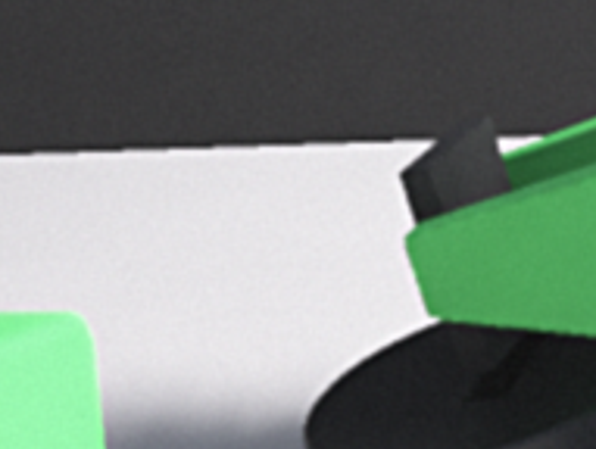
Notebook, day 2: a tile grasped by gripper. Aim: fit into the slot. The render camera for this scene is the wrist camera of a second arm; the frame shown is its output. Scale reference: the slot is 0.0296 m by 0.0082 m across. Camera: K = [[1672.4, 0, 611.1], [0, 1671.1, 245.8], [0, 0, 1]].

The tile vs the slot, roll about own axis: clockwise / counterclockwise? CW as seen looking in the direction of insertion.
Clockwise
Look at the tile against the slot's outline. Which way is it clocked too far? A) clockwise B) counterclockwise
A
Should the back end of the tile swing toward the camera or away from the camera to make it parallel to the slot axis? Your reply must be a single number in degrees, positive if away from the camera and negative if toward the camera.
0.0
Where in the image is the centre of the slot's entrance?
(508, 362)
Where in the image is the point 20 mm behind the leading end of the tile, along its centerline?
(478, 247)
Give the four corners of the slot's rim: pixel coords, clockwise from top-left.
(512, 332), (549, 327), (504, 395), (464, 400)
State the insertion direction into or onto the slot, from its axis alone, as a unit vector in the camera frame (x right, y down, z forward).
[0.26, 0.91, 0.33]
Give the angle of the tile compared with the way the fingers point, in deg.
90.0
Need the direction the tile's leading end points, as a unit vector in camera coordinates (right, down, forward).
[0.26, 0.91, 0.33]
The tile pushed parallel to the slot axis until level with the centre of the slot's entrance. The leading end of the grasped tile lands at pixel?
(511, 353)
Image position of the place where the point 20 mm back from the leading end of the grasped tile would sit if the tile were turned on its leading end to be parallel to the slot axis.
(478, 247)
